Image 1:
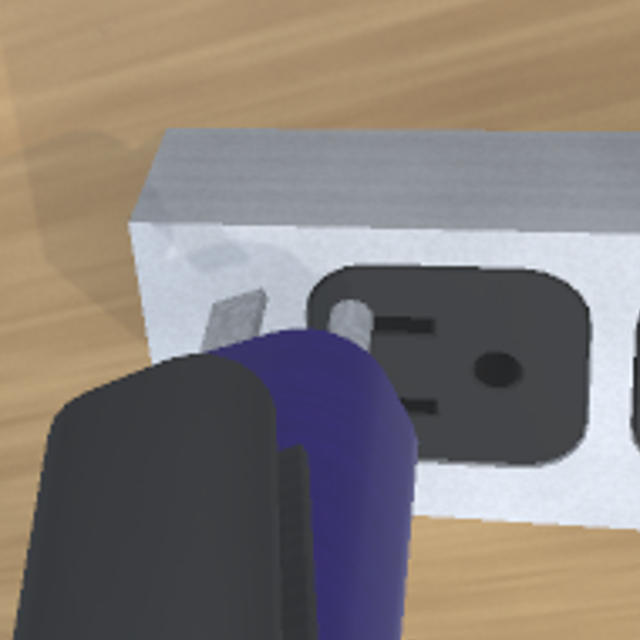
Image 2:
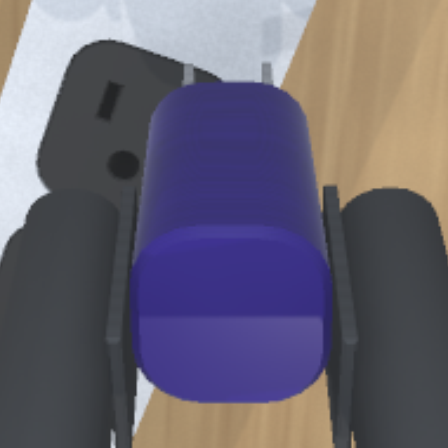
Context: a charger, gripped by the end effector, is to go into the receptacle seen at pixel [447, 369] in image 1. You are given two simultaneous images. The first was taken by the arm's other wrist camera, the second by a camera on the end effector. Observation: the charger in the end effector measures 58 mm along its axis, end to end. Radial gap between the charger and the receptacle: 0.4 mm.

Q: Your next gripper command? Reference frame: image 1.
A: Swing the charger's rear end 2° further from the camera, pivoting on its tip. Twist it 21° clockwise, as seen from its rear end. Move the charger 17 mm to the right and 9 mm further from the camera. Then slide it straight in.
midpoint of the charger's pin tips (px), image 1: [304, 328]
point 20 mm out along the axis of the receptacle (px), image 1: [433, 485]
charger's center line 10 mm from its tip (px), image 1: [294, 383]
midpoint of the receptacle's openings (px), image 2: [134, 138]
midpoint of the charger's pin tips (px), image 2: [228, 107]
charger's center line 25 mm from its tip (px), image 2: [229, 182]
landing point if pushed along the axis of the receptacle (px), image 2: [228, 87]
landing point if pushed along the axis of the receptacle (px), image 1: [315, 284]

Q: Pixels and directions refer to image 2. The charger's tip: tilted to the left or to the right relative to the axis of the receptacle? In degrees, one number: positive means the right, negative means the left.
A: -1

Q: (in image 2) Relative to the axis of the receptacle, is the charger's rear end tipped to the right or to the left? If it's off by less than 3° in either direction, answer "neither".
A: neither
